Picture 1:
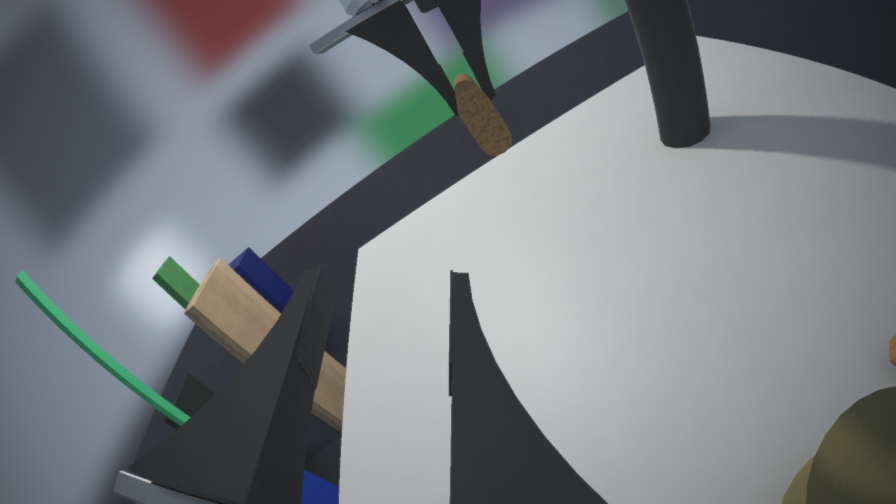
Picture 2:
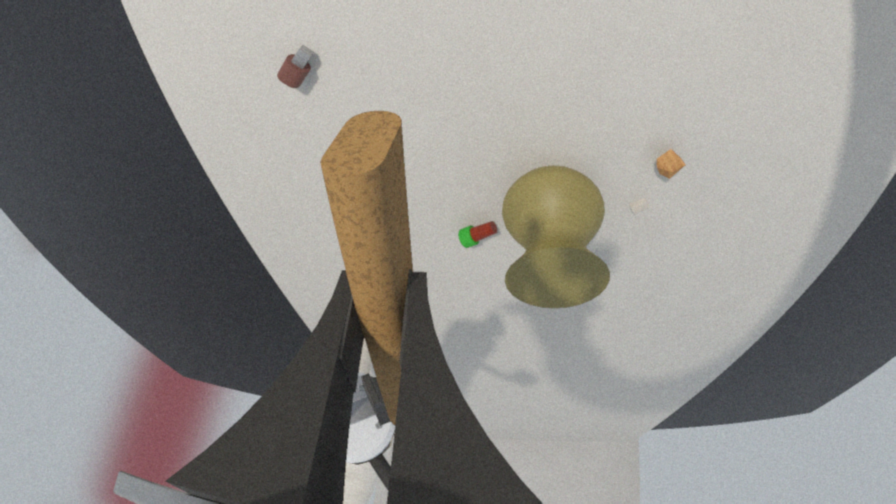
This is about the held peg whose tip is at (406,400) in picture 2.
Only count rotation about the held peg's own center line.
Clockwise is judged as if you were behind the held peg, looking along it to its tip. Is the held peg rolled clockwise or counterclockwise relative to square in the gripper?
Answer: clockwise
